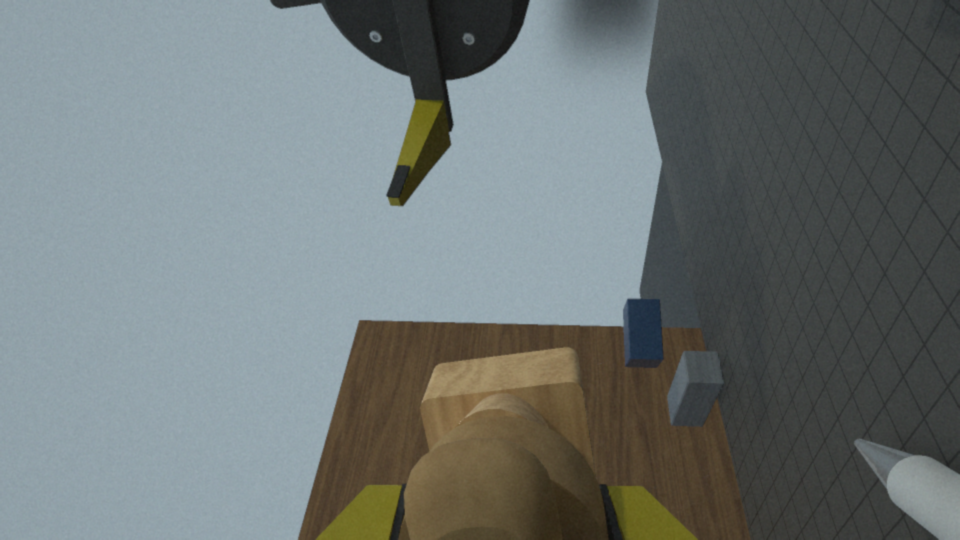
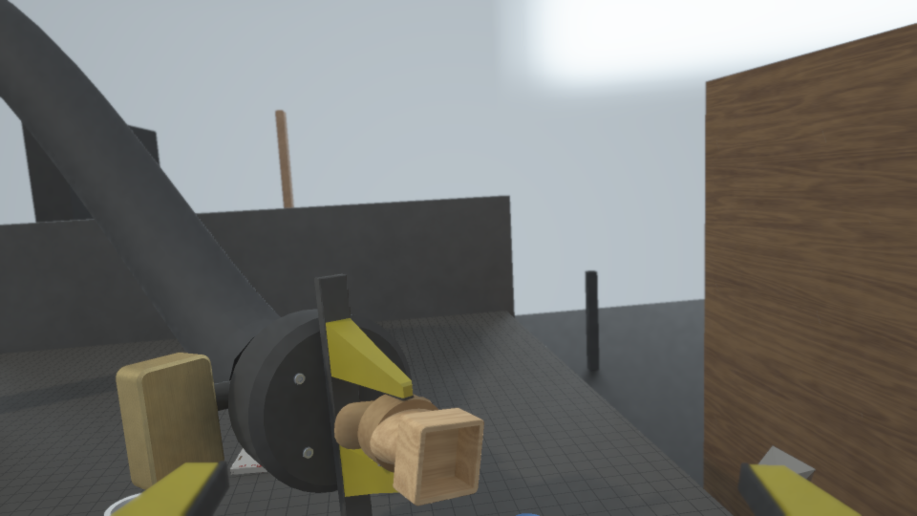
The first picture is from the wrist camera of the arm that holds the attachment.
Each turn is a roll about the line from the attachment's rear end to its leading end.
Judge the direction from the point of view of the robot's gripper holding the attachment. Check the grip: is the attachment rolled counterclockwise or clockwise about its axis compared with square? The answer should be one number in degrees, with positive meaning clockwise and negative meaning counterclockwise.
-10

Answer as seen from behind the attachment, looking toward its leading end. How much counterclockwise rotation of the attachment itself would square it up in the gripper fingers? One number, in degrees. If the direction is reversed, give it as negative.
-10

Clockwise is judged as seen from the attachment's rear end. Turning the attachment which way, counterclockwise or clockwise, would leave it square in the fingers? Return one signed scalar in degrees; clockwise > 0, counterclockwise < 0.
10

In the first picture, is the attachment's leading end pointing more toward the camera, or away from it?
Away

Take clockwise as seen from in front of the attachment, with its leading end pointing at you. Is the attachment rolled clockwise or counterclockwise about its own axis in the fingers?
Clockwise
